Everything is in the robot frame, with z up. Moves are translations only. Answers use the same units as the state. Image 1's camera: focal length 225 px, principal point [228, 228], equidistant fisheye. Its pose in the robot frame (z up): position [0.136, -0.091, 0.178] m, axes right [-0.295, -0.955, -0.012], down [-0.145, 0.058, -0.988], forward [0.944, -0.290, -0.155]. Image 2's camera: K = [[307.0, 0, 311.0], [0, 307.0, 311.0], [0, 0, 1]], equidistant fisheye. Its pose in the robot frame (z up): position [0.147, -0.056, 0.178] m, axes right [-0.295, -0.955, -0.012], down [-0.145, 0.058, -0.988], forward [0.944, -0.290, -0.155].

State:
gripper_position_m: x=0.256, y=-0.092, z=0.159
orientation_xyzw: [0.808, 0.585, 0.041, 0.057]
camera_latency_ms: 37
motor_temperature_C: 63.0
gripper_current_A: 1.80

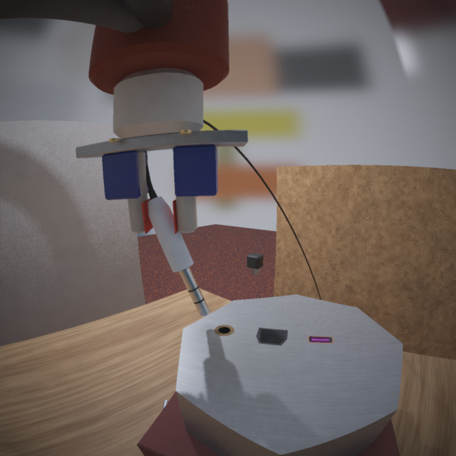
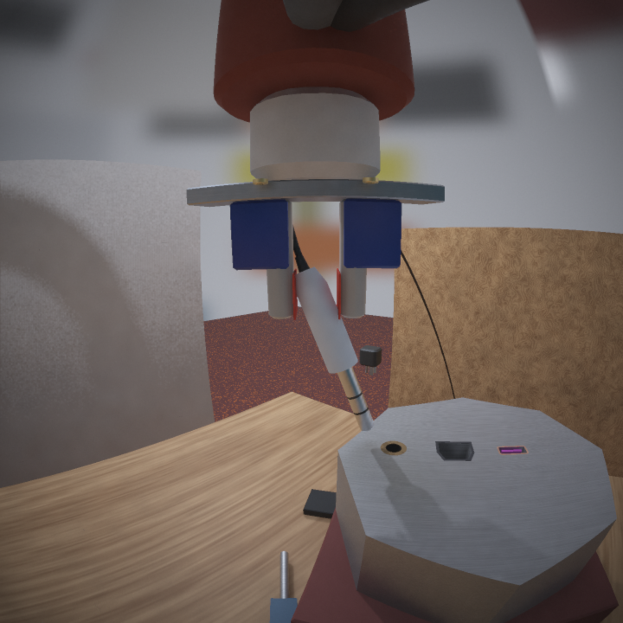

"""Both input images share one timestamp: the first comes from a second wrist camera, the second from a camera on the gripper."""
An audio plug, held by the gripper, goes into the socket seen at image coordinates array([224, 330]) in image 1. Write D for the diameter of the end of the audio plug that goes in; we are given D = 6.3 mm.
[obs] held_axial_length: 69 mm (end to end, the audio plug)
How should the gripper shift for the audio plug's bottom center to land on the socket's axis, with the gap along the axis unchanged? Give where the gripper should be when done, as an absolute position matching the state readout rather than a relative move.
x=0.248, y=-0.100, z=0.159
